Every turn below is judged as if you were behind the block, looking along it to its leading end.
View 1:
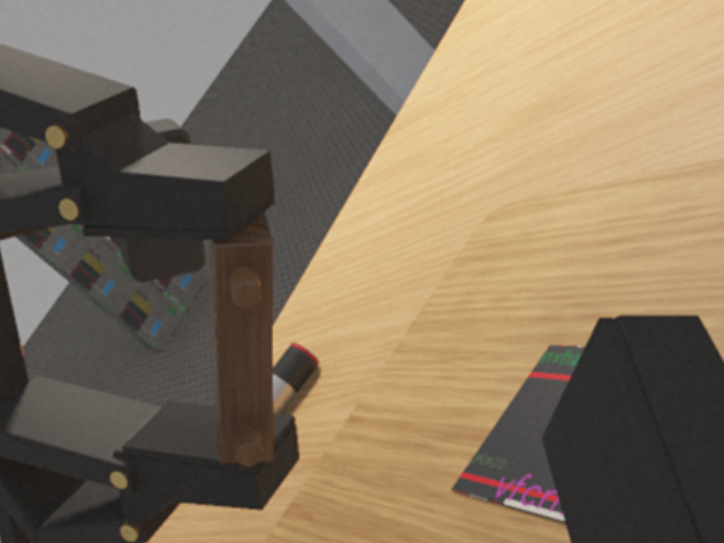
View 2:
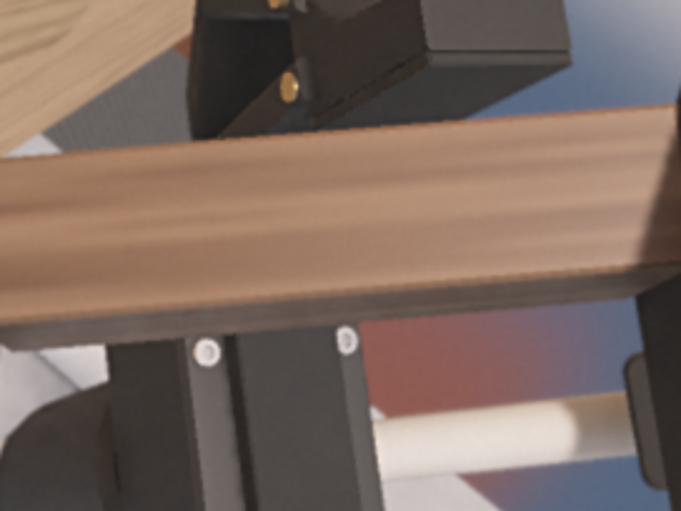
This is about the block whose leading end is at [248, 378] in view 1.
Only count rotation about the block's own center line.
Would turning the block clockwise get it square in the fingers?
yes
